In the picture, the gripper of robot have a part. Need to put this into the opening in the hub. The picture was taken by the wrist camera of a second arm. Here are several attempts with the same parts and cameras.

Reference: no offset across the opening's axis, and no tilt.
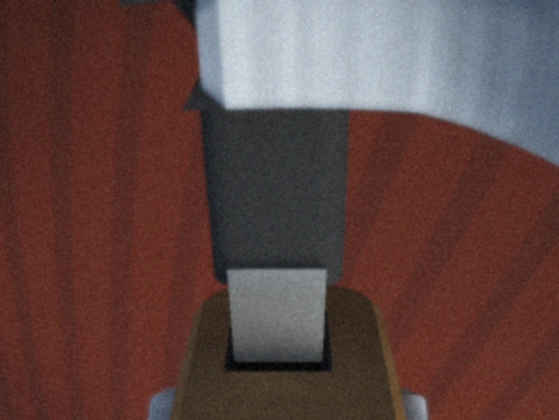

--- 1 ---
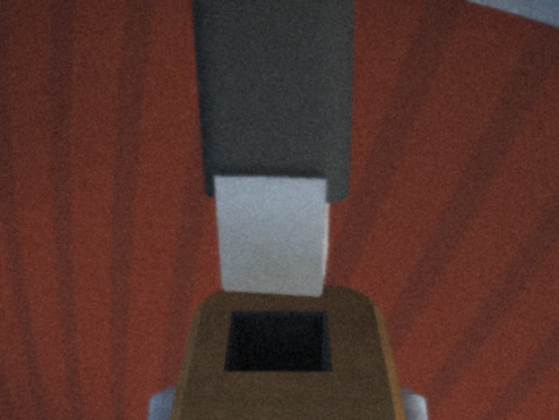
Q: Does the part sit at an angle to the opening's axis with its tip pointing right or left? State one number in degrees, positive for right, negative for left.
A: 0
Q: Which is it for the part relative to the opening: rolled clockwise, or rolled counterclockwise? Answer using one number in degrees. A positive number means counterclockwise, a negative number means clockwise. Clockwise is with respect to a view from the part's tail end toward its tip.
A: -7
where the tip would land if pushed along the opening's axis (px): (279, 350)
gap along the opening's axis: 11.4 mm

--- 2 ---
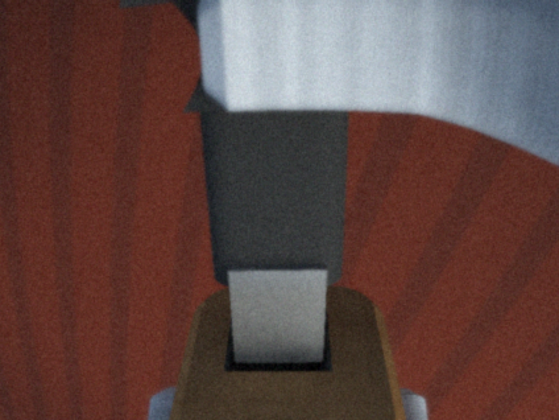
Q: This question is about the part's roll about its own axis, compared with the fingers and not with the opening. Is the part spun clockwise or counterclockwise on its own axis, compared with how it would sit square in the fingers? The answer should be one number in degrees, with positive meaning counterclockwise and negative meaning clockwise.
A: 0
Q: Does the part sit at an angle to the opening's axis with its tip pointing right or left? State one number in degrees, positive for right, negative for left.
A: 0
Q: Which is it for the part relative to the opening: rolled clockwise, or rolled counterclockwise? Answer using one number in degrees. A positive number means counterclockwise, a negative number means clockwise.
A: 1
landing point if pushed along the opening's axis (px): (278, 338)
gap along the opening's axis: 0.1 mm

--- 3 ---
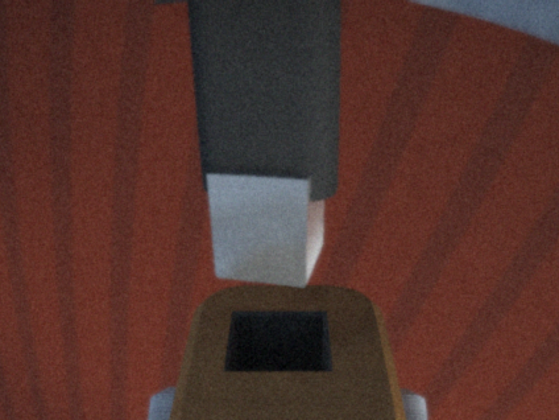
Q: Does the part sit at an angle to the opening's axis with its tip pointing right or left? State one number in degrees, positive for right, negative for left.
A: 0
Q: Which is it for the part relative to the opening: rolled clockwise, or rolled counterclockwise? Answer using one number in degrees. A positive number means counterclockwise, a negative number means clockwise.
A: -13
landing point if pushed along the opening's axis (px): (273, 330)
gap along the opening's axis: 10.4 mm

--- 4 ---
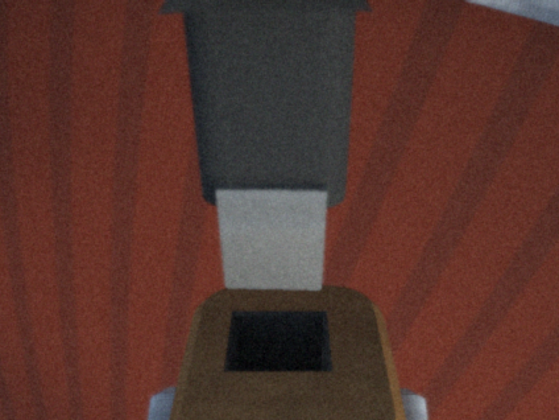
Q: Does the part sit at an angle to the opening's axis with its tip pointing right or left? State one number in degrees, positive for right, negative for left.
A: 0
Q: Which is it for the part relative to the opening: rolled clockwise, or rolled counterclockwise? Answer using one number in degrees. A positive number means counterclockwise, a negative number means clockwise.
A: -1
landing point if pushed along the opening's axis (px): (276, 338)
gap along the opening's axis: 11.4 mm

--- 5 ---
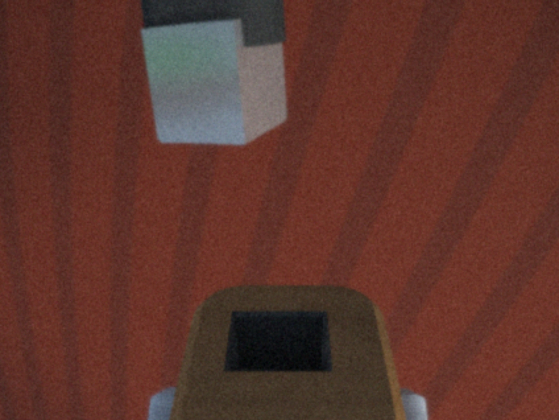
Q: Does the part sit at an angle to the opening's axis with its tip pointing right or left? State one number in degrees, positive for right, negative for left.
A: 2
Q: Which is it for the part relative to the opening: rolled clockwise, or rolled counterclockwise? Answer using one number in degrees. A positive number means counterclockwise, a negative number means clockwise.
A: -23
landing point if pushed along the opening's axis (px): (237, 320)
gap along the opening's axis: 26.6 mm

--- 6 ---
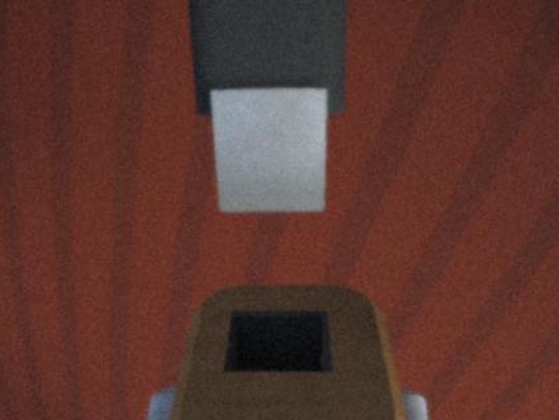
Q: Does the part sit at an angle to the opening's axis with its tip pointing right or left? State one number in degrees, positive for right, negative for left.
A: 0
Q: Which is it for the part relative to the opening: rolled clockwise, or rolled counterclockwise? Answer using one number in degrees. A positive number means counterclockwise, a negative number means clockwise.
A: 0
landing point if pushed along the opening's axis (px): (275, 337)
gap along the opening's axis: 20.1 mm
